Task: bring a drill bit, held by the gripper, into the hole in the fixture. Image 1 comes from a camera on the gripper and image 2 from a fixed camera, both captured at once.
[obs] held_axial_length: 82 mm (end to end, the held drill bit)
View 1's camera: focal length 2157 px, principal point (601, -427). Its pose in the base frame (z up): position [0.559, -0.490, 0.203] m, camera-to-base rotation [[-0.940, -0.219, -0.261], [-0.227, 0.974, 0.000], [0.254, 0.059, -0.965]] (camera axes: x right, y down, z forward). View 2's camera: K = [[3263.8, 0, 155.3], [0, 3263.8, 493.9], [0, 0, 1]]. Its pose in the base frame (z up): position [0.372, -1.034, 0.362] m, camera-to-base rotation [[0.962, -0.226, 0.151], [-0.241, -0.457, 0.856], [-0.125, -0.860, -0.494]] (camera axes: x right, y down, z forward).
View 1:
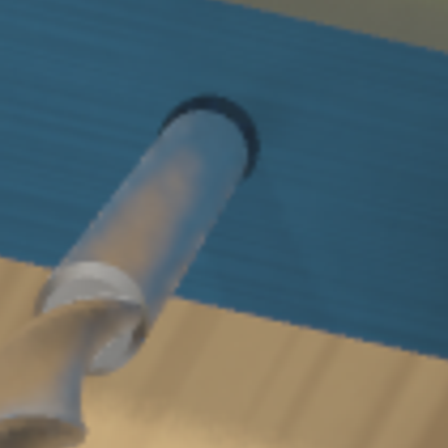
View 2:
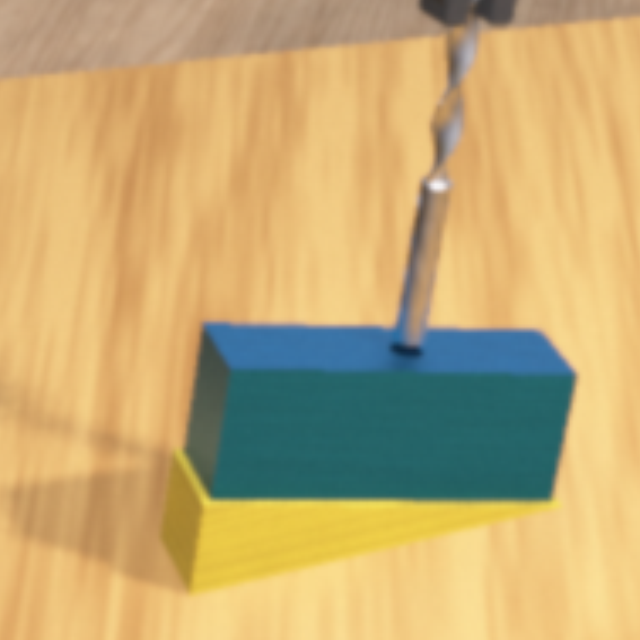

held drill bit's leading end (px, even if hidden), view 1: (203, 153)
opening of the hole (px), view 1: (208, 145)
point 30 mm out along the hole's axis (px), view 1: (120, 273)
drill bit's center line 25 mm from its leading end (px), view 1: (131, 258)
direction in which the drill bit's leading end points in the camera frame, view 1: [0.00, 0.00, 1.00]
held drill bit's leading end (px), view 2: (408, 341)
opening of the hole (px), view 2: (406, 349)
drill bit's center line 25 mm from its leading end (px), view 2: (427, 232)
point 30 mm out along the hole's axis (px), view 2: (430, 218)
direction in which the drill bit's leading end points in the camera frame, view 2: [-0.13, 0.89, 0.44]
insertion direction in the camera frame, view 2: [-0.13, 0.89, 0.44]
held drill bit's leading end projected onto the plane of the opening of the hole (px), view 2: (406, 349)
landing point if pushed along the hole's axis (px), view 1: (207, 146)
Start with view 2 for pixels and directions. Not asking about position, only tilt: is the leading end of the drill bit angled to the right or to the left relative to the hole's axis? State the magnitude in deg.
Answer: 0 deg
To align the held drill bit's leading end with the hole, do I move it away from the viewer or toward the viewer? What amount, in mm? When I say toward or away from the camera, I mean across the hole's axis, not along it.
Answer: toward, 0.1 mm
